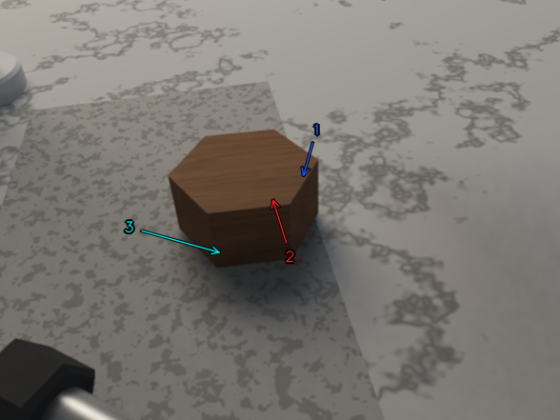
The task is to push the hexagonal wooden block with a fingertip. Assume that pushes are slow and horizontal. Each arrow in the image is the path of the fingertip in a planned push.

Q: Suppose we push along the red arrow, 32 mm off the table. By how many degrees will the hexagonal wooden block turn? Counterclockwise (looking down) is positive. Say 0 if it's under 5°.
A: 9

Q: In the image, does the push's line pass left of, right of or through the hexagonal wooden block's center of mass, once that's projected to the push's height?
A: Right of it

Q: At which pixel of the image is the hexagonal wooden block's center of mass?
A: (246, 195)

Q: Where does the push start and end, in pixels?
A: From (286, 243) to (273, 200)
